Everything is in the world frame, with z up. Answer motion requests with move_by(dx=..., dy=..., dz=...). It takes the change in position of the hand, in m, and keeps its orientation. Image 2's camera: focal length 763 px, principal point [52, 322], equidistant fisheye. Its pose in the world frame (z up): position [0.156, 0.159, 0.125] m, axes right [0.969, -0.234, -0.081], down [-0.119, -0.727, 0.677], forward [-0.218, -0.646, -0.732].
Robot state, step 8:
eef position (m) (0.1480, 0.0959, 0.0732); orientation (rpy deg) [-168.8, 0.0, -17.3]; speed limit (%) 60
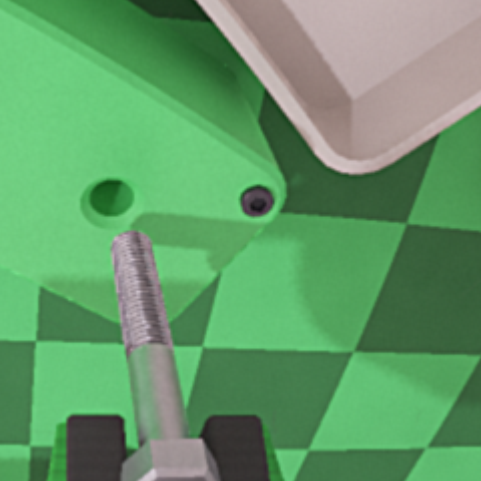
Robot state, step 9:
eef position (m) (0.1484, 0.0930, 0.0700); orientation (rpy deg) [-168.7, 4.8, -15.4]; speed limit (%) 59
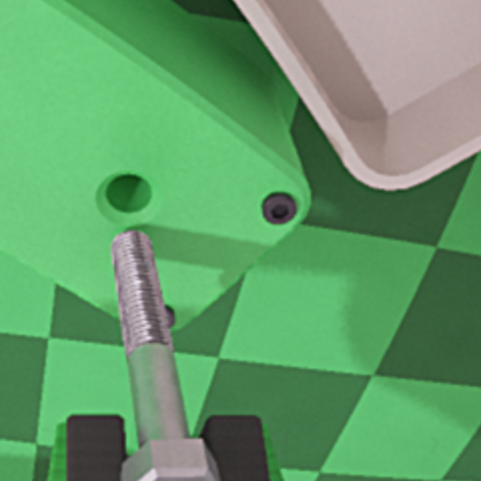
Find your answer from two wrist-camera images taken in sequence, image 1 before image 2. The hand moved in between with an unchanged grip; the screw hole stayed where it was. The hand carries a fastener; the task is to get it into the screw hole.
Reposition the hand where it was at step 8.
move_by(dx=-0.0004, dy=0.0029, dz=0.0032)
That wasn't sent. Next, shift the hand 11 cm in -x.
move_by(dx=-0.1100, dy=0.0000, dz=0.0000)
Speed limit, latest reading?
59%
